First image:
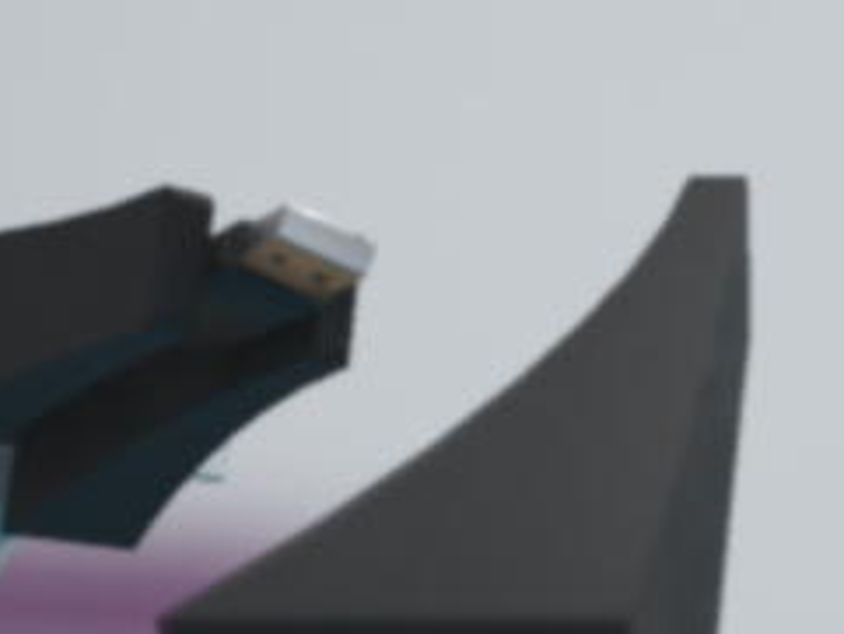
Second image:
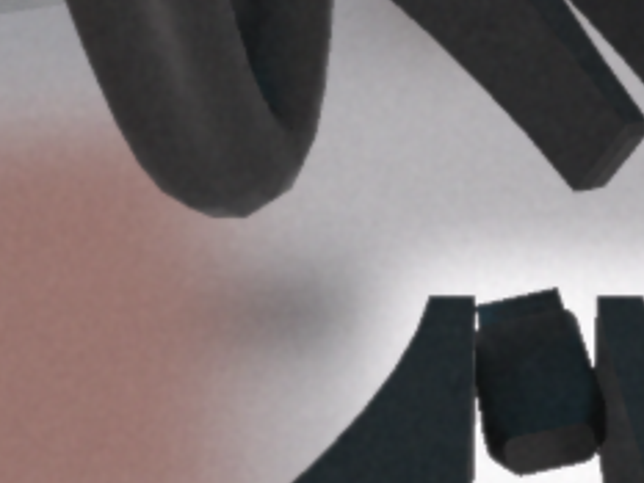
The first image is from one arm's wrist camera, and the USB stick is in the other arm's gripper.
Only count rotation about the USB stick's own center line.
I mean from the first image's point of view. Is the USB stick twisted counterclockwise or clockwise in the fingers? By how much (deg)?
Clockwise, 12.1 degrees
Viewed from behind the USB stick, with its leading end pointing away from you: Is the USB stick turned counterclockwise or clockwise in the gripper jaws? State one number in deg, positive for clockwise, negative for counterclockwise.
-12.1
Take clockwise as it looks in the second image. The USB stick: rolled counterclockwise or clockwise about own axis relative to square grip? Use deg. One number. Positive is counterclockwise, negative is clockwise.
12.1
